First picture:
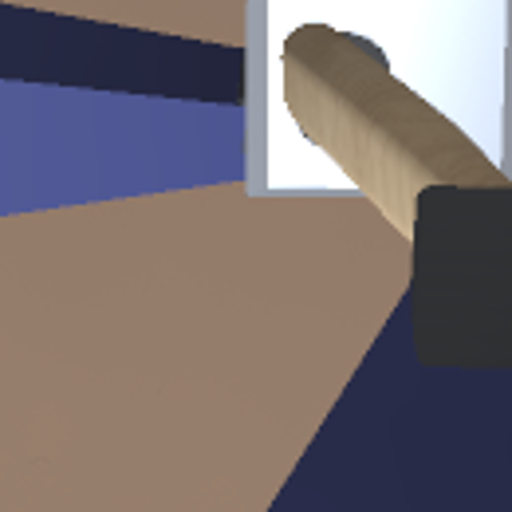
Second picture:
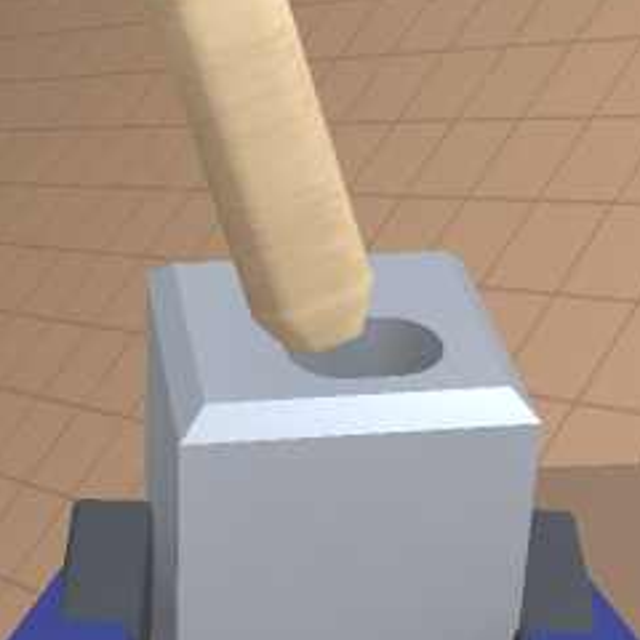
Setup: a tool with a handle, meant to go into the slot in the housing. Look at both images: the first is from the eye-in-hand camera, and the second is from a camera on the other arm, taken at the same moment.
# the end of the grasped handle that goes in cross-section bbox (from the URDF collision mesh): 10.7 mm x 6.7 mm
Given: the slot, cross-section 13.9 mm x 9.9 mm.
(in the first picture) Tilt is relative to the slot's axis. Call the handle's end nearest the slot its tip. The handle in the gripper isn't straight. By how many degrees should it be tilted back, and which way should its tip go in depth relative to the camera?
18°, tip toward the camera

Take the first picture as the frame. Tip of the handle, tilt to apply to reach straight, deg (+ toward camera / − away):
18°

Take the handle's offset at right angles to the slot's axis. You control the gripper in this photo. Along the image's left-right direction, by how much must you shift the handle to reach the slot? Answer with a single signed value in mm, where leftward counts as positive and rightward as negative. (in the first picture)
-4 mm

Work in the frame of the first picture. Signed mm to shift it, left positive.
-4 mm

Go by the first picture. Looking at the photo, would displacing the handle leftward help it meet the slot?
No

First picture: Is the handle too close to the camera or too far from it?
Too close

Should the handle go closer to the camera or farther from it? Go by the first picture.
Farther

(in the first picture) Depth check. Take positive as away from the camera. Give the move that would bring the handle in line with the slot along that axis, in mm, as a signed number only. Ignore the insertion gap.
+4

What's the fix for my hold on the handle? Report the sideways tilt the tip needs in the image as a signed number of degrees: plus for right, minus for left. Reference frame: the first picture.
10°

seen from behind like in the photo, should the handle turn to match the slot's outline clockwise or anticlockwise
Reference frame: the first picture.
clockwise
